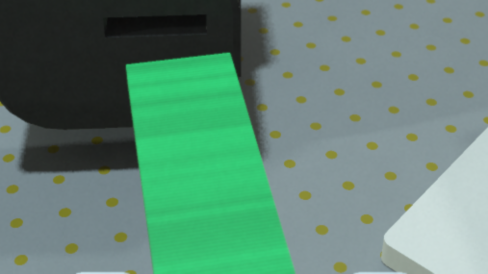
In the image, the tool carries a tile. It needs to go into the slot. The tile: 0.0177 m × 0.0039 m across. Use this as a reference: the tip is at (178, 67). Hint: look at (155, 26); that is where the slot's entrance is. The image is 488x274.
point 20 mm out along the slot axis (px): (152, 99)
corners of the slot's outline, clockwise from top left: (102, 17), (206, 14), (206, 34), (105, 37)
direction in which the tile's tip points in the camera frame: [-0.19, -0.56, 0.81]
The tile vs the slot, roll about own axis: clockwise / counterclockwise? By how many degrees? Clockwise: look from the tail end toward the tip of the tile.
0.0°
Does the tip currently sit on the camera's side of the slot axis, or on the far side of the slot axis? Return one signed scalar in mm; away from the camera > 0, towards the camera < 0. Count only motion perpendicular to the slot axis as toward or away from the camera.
2.0
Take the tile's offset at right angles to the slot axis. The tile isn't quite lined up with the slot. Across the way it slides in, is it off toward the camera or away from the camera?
away
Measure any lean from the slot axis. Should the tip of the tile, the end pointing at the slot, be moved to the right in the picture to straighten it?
Yes
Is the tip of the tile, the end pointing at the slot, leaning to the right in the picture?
No
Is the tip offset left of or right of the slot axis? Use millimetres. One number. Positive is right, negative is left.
4.2
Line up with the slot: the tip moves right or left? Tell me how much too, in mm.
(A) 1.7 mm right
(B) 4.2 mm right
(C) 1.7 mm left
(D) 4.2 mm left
D
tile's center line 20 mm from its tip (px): (195, 147)
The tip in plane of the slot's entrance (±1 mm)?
no
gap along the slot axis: 9.1 mm
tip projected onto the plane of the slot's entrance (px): (178, 35)
